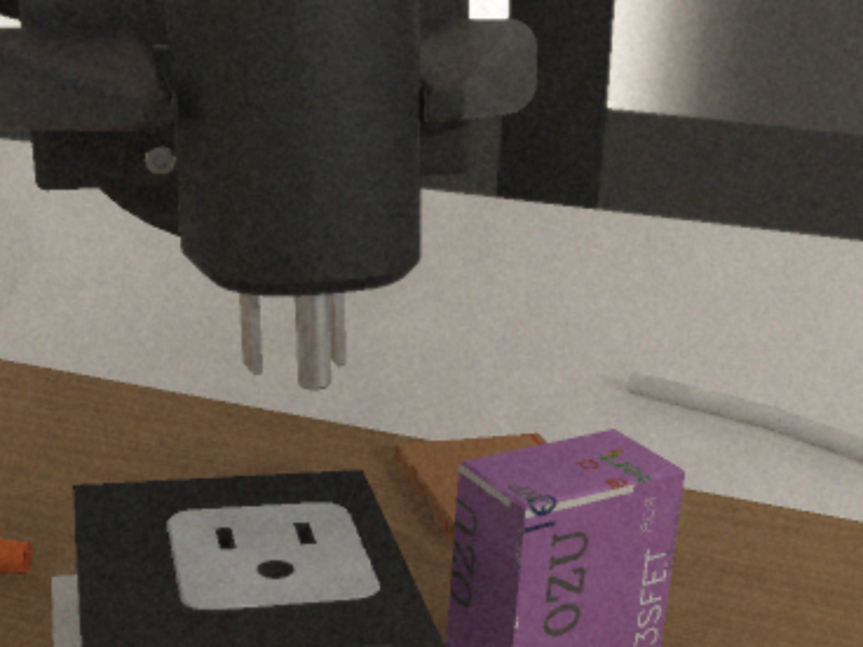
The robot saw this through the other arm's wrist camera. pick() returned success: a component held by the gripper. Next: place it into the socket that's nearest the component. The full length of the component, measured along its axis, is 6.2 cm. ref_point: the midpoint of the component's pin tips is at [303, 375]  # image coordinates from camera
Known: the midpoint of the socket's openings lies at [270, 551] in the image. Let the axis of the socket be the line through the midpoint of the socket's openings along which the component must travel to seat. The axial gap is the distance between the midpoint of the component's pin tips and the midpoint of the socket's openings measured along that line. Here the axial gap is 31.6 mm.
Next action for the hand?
Swing the component's back end 3 degrees right and 5 degrees toward the camera, pivoting on its tip. Turn it 6 degrees clockwise, as seen from its back end. Shift the component 5 mm left and 4 mm away from the camera. Then slide it straight in.
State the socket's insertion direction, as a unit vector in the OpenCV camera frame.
[-0.06, 0.92, 0.40]
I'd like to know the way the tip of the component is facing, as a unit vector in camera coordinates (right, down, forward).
[0.00, 0.95, 0.32]
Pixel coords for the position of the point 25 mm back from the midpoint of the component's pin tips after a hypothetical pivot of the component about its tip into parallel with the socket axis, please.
[307, 208]
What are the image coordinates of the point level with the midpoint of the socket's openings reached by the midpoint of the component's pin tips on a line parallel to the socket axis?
[299, 564]
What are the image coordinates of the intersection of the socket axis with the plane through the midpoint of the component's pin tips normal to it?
[273, 363]
